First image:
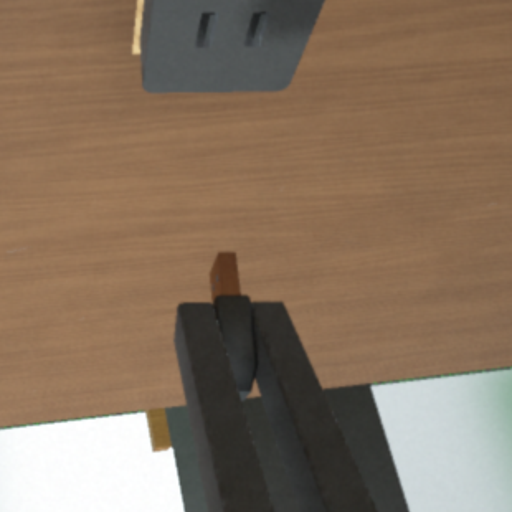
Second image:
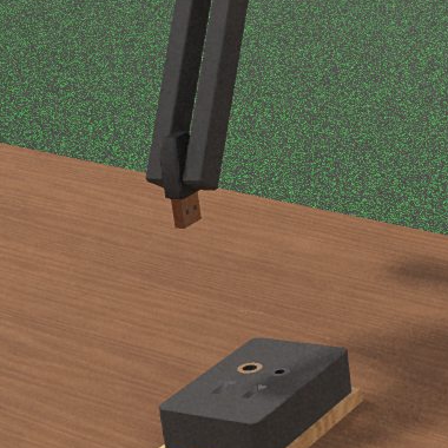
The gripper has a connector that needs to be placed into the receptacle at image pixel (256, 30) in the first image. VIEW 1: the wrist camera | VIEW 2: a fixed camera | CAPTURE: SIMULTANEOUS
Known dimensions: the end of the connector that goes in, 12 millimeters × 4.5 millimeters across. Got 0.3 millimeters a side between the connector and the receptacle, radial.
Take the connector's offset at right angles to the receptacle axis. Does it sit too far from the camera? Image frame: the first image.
Yes.

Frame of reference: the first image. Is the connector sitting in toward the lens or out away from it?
out

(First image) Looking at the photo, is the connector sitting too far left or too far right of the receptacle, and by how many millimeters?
Too far left, 16.7 mm

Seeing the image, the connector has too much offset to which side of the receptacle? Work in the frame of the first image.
The left

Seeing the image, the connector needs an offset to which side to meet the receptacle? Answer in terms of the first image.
The right
